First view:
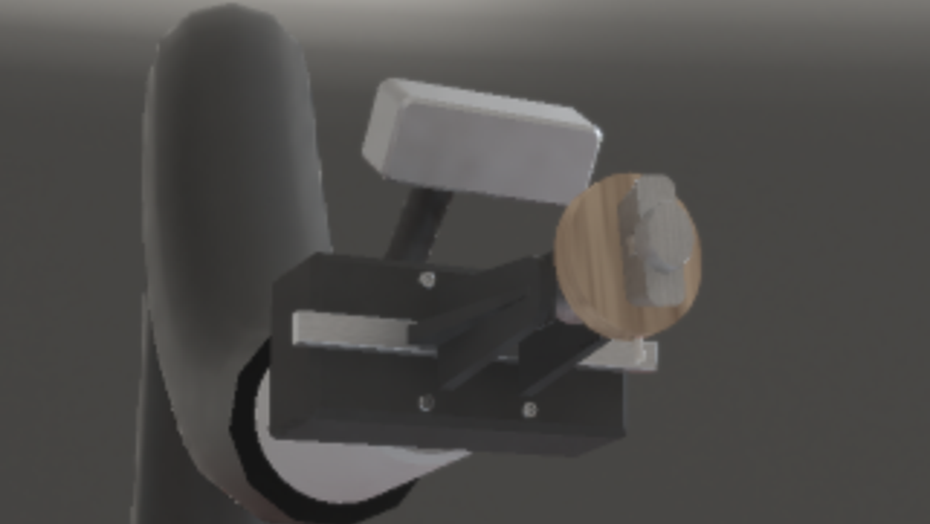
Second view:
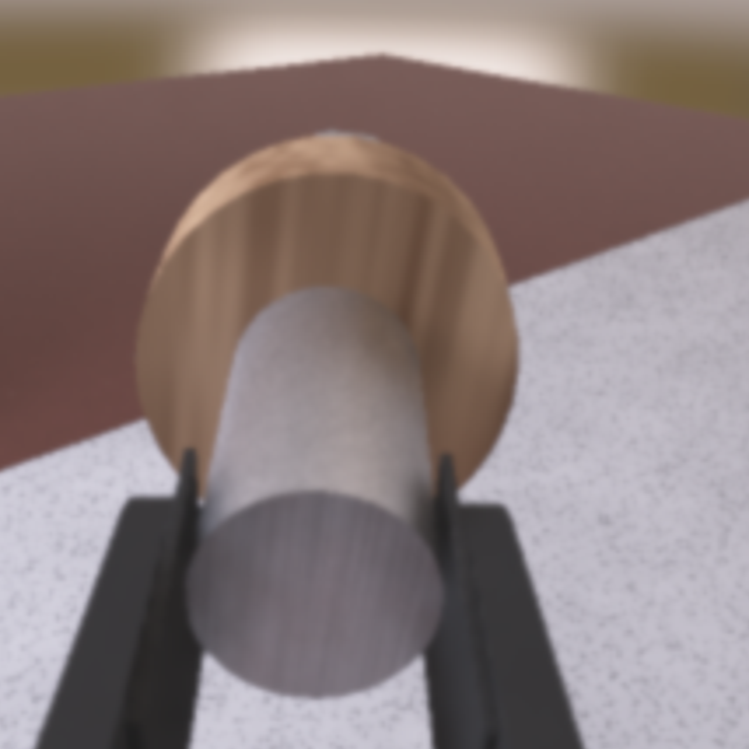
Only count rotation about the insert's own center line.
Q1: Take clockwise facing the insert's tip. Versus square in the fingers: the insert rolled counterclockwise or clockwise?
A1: counterclockwise

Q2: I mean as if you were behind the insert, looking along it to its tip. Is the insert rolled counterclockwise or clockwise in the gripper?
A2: clockwise

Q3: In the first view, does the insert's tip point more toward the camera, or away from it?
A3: toward
